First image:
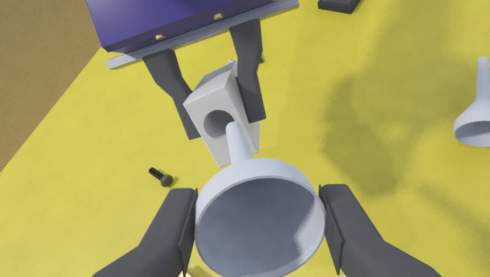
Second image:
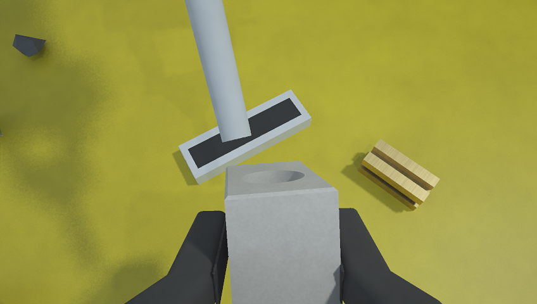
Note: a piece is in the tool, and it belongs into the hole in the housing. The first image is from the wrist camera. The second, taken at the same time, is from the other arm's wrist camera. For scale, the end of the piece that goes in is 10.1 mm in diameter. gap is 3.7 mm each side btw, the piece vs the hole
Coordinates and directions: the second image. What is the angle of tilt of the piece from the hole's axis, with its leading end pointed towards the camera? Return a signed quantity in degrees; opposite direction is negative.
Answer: 5
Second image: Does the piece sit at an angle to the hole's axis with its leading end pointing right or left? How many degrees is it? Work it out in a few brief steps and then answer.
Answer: Leading end at x=236, y=138
30 mm back along its center line: x=210, y=29
If it were straight, that would be at x=229, y=24
The difference has a component of 19.5 px left
At about 3.81 px/mm, that's 19.5 / 3.81 = 5.1 mm
Its tail end leans asin(5.1 / 30) = 10° that way, so its leading end points right
So: right, 10°
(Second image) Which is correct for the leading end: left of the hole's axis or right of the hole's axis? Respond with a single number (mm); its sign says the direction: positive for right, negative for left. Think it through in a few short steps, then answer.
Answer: Leading end at x=236, y=138, hole at x=272, y=176
Gap along the axis ≈ 10.7 mm
Pushed straight in, it lands at x=239, y=177
Its miss has a component of 32.8 px left
Scale that way ≈ 3.66 px/mm
Offset = 32.8 / 3.66 = 9.0 mm
So: -9.0
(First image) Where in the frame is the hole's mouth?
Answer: x=219, y=125
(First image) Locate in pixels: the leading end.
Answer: x=233, y=129
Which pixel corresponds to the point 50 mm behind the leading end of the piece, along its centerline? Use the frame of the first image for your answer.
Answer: x=247, y=180
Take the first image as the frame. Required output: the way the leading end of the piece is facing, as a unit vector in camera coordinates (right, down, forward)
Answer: [-0.14, -0.41, 0.90]
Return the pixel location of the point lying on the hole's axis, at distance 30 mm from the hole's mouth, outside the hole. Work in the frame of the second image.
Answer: x=266, y=63
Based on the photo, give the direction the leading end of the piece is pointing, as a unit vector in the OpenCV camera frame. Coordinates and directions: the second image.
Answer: [0.23, 0.97, 0.05]
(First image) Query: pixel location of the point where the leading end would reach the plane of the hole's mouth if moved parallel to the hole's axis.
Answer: x=235, y=121
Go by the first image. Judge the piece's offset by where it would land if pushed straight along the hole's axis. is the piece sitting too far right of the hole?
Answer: yes
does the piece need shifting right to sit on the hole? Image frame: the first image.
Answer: no
